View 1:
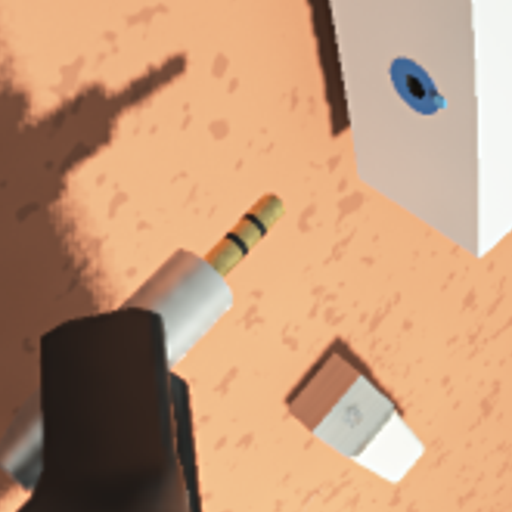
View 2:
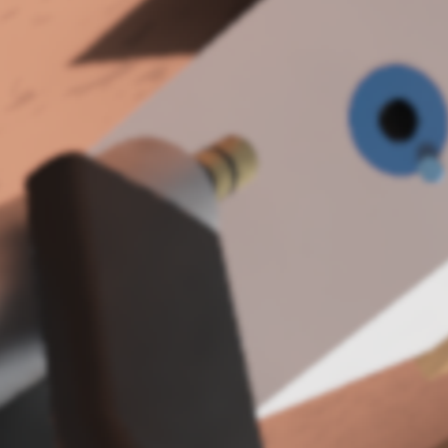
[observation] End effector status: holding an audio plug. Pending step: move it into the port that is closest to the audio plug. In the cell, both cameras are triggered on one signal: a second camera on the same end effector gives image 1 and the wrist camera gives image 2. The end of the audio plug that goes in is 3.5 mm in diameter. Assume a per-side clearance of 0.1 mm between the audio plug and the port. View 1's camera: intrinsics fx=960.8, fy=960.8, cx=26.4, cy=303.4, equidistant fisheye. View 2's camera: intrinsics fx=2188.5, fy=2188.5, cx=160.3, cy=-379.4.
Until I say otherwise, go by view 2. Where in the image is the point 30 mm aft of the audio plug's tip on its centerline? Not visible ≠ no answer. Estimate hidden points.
(31, 281)
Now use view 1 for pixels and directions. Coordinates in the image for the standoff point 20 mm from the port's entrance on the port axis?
(308, 167)
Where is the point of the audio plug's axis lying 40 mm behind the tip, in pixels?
(47, 436)
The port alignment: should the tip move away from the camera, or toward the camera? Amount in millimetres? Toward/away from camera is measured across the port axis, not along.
toward, 0.5 mm
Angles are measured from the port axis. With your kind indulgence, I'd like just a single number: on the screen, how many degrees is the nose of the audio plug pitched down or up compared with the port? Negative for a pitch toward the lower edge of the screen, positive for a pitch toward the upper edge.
+8°
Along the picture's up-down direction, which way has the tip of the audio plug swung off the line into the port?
Upward
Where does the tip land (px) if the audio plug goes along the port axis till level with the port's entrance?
(416, 93)
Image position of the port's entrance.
(414, 86)
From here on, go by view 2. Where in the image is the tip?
(238, 158)
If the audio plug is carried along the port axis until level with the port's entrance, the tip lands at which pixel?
(391, 130)
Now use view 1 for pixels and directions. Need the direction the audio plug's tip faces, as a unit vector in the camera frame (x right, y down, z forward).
[0.70, -0.68, 0.22]
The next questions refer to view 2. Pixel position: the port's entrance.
(398, 120)
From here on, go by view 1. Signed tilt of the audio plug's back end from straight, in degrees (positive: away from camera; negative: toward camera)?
-5°
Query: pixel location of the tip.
(276, 201)
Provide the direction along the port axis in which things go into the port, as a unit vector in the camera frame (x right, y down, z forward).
[0.80, -0.59, 0.12]
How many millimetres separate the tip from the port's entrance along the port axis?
26.1 mm
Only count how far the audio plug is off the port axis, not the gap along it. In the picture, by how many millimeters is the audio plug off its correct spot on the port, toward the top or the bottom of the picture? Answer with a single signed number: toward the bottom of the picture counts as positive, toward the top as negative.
+0.9 mm
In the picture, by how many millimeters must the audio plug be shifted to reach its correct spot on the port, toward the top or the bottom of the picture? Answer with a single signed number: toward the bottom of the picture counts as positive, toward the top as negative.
-0.9 mm
